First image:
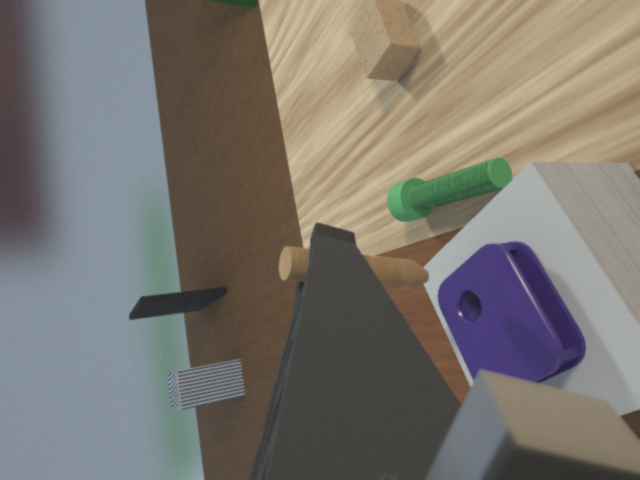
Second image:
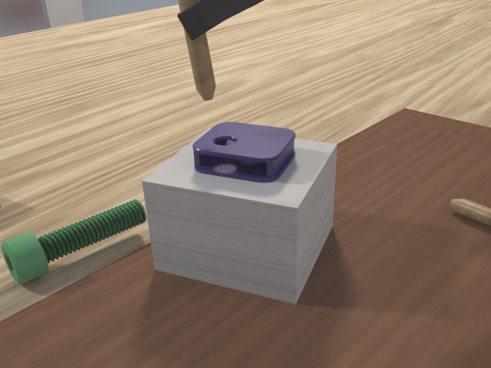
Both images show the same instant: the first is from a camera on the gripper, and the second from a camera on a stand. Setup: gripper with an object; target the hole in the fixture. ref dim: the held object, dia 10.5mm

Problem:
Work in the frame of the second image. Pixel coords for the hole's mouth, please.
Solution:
[225, 140]
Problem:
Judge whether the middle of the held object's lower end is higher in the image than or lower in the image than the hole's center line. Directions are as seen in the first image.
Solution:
higher
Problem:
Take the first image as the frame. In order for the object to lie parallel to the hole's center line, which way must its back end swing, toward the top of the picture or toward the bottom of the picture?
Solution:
down
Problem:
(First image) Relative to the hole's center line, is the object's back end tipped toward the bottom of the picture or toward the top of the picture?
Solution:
up
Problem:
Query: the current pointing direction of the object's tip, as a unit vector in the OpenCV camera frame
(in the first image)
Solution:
[0.90, 0.11, 0.42]
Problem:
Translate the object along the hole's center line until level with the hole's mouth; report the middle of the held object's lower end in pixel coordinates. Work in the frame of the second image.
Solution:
[210, 133]
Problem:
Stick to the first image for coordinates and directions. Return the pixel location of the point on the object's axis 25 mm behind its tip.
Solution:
[363, 270]
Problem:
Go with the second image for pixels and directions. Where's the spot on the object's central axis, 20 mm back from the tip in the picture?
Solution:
[200, 61]
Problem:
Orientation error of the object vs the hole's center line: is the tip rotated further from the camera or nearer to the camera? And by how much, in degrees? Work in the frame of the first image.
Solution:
nearer, 1°
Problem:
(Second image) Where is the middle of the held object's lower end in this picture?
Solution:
[208, 99]
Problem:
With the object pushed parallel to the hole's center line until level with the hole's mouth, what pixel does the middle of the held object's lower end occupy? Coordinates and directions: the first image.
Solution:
[465, 271]
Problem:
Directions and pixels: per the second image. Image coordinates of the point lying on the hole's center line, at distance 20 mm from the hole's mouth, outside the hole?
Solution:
[223, 103]
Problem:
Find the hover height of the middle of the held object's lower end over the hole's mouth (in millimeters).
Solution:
19.0 mm
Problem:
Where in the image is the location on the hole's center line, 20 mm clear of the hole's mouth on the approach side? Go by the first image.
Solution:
[426, 314]
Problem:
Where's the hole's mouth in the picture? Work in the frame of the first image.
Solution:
[468, 306]
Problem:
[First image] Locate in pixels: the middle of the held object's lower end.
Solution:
[425, 276]
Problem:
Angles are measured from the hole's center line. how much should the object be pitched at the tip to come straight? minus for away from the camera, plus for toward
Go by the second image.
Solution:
-7°
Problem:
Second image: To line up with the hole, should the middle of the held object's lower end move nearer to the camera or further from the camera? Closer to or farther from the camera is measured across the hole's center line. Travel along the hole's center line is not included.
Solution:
nearer
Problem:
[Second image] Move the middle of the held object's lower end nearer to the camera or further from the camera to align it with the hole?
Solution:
nearer
